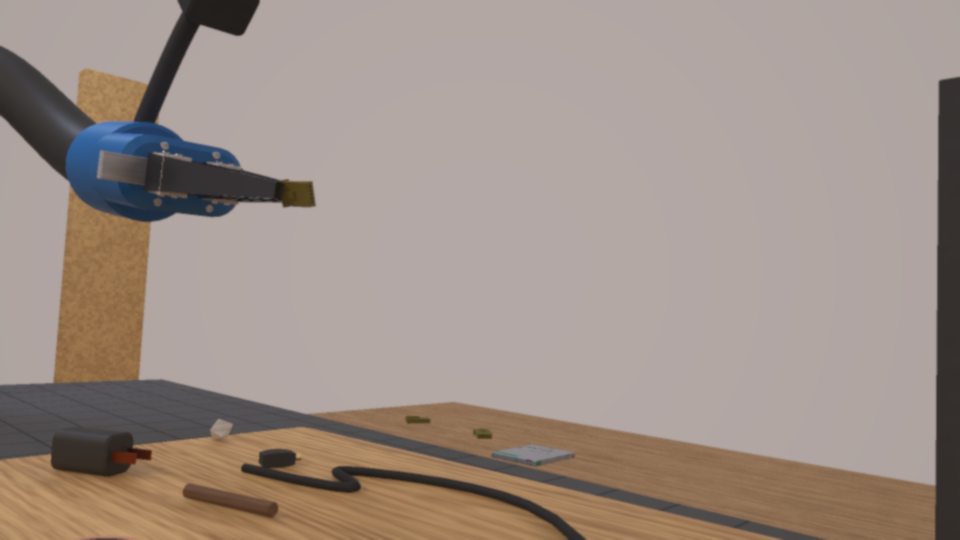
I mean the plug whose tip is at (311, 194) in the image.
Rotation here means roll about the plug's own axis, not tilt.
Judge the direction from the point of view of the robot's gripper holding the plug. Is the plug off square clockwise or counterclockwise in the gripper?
Clockwise
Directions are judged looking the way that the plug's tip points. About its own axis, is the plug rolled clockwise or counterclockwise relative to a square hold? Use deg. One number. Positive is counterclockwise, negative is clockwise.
-16.7
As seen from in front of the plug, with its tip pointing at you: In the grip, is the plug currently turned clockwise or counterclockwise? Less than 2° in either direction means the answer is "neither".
Counterclockwise
